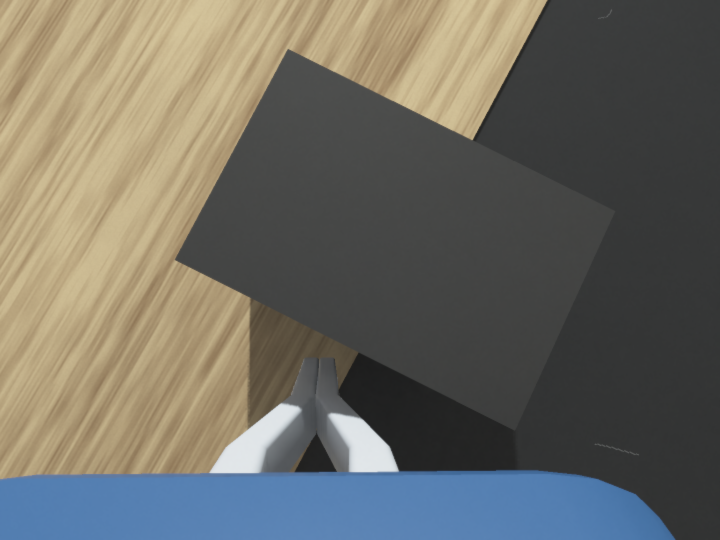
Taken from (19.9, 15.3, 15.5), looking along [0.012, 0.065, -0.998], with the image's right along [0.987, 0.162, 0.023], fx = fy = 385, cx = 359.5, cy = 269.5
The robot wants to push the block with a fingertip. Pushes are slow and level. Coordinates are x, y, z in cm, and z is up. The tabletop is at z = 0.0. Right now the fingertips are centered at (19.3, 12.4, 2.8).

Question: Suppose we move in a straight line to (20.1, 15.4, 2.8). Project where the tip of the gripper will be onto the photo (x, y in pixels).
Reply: (360, 292)

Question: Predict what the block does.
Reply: It slides along with almost no turn.

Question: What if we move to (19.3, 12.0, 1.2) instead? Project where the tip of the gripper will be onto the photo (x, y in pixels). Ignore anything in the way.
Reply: (321, 378)
